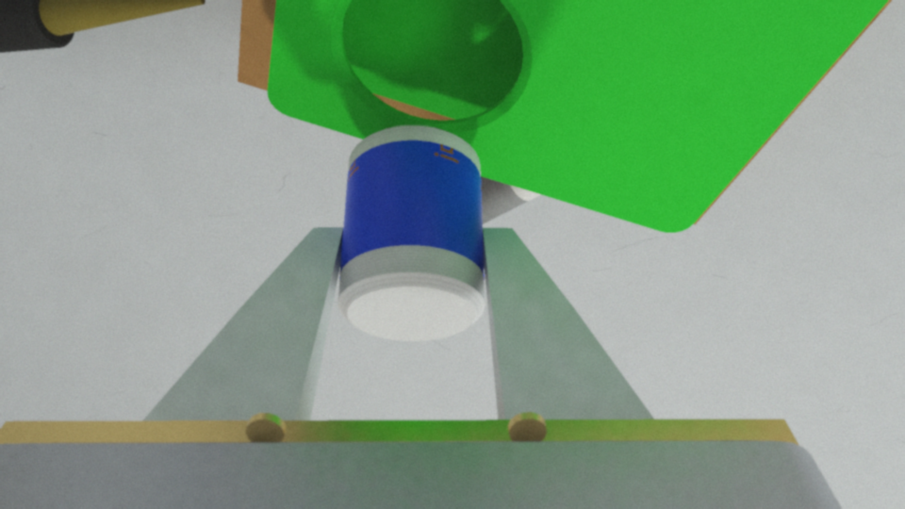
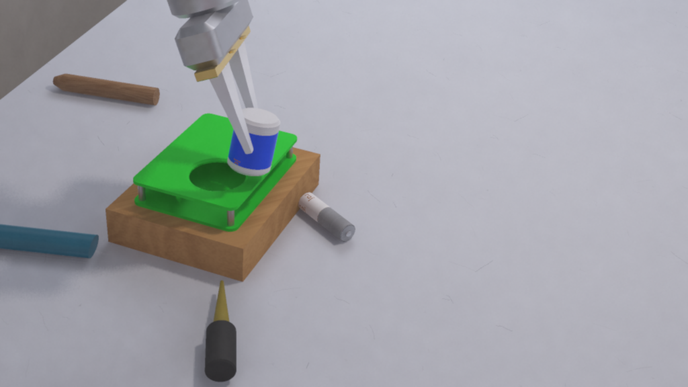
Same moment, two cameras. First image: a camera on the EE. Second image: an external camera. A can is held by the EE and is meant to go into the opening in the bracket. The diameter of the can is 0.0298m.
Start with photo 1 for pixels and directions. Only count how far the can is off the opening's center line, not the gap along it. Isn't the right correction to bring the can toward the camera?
Yes

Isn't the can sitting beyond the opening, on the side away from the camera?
Yes
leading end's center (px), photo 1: (414, 161)
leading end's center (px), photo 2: (248, 167)

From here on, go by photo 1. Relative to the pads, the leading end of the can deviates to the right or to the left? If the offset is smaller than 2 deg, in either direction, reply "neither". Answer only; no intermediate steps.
neither
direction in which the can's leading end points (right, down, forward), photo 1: [-0.01, -0.87, 0.50]
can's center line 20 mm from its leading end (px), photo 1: (413, 236)

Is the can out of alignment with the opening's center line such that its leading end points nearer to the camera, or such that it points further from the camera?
nearer

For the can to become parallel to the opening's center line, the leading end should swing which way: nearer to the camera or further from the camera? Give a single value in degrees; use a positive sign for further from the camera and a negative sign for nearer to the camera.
7
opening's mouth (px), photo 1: (430, 56)
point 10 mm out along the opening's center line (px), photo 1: (422, 85)
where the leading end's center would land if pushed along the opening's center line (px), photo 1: (421, 133)
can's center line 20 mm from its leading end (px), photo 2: (253, 141)

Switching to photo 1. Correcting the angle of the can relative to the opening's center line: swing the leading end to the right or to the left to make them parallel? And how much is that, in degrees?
10 deg right

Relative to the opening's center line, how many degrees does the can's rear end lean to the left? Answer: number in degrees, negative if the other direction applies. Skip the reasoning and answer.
-10
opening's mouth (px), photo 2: (217, 174)
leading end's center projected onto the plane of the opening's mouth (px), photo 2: (248, 179)
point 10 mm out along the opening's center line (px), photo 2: (217, 161)
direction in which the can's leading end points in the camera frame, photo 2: [-0.23, 0.88, 0.42]
